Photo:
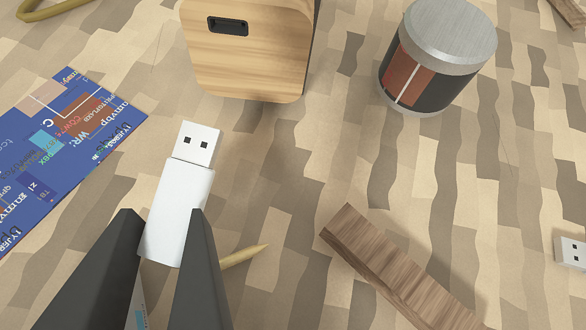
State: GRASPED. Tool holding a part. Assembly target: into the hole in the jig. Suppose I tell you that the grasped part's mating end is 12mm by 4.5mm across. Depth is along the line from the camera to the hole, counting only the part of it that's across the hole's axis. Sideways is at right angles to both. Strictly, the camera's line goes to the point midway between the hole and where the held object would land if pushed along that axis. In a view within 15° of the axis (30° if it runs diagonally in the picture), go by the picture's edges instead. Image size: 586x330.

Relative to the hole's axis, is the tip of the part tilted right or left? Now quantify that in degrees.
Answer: Right, 5°

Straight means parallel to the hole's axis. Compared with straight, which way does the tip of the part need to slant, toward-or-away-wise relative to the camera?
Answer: Away from the camera

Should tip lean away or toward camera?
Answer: away

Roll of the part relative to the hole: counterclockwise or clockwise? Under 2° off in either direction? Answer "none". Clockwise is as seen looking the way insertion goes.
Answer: Counterclockwise

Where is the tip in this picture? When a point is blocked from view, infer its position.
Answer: (204, 125)

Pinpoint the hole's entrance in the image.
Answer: (228, 26)

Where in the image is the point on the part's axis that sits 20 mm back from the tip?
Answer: (183, 189)

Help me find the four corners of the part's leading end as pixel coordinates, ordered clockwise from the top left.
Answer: (182, 118), (220, 129), (224, 132), (188, 122)

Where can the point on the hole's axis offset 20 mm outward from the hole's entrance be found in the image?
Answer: (218, 68)

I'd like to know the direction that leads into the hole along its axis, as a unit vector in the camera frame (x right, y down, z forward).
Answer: [0.07, -0.89, 0.44]

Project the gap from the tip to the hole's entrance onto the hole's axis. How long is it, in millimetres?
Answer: 43 mm

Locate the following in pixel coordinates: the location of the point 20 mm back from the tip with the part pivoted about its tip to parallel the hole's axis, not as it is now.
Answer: (190, 186)

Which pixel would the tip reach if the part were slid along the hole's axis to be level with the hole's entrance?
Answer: (227, 26)
